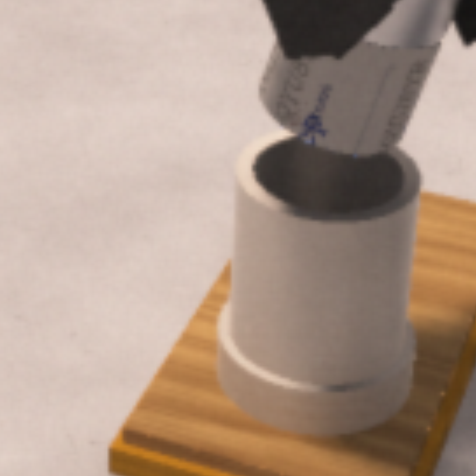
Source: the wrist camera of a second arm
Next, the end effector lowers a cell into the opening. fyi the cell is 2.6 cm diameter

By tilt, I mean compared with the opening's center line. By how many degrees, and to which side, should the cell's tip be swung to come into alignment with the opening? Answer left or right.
14 degrees, right
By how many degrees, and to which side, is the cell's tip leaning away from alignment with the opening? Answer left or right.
14 degrees, left
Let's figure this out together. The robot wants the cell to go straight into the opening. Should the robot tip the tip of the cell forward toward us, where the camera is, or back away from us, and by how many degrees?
Forward toward us, 3 degrees.
